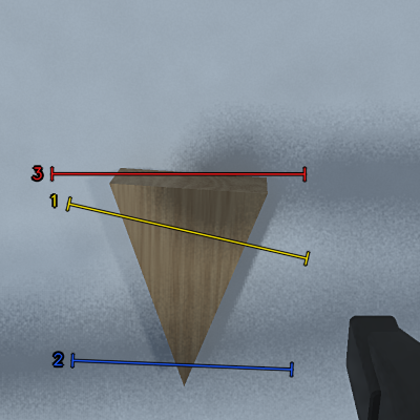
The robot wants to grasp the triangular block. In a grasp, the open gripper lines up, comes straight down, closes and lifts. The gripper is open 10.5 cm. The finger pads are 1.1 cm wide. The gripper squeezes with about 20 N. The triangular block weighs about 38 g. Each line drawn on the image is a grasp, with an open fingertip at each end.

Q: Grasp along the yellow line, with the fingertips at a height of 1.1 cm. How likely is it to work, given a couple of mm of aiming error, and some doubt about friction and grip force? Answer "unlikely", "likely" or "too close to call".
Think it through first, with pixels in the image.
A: Open fingertips: (68, 203) and (306, 258)
Way in: clear.
The fingers overlap it by 0.9 cm from their tips.
Width at the pads: 5.2 cm
Once gripped, the pads press on it about 20° from head-on.
Weight: about 38 g
Center of mass: (189, 251), 1.1 cm horizontally from the middle of where it's gripped
The pads can hold that.
Answer: likely
